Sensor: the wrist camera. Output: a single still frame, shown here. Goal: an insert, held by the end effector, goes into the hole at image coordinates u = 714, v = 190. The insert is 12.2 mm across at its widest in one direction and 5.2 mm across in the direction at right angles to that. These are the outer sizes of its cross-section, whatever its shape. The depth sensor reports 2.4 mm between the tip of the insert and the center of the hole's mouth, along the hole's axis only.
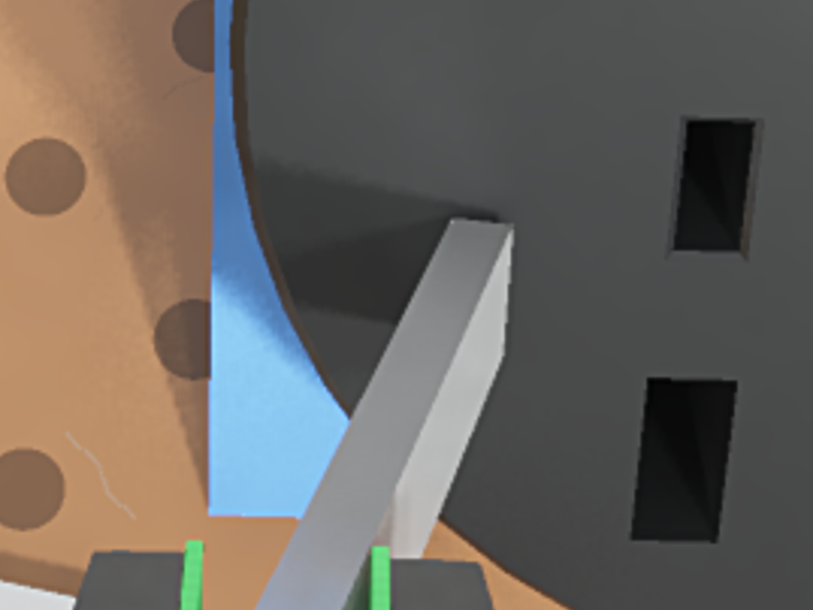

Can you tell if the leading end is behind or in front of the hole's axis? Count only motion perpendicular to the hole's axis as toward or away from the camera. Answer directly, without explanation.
Behind
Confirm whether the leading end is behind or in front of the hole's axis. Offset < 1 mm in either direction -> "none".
Behind
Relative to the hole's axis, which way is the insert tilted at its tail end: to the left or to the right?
Left
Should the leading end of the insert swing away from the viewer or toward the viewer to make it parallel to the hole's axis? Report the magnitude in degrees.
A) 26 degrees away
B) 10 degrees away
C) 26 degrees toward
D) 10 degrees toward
D
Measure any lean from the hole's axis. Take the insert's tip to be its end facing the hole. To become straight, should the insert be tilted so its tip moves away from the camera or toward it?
It should be tilted so its tip moves toward the camera.
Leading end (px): (478, 287)
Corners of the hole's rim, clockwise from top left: (687, 123), (756, 125), (740, 256), (673, 254)
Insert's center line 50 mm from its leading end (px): (361, 545)
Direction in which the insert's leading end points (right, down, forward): [0.22, -0.37, 0.90]
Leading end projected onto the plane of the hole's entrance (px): (476, 273)
